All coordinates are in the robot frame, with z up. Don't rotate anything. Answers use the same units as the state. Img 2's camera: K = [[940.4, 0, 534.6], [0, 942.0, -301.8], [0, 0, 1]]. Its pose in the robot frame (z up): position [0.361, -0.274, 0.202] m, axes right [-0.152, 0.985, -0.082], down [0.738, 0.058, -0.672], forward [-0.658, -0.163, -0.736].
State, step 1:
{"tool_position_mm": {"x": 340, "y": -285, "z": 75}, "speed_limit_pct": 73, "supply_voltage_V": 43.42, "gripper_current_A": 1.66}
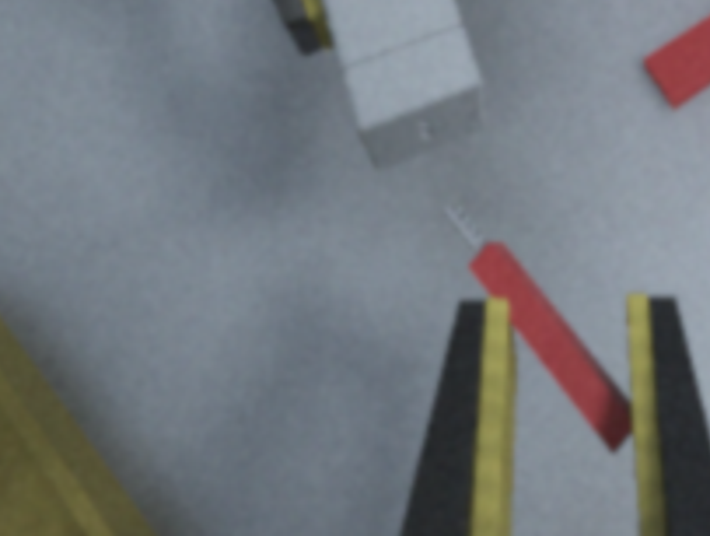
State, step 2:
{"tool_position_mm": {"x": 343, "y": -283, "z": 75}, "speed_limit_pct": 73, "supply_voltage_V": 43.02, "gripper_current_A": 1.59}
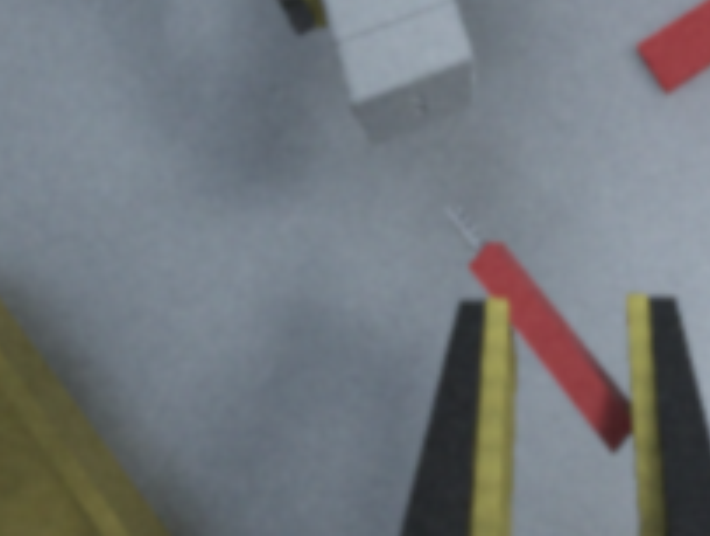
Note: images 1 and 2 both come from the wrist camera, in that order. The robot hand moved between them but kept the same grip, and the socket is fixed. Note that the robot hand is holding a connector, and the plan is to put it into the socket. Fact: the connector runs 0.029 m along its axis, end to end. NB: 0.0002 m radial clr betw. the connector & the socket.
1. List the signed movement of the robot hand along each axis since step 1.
{"x": 3, "y": 2, "z": 0}

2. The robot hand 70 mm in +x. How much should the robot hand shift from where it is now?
{"x": 70, "y": 0, "z": 0}
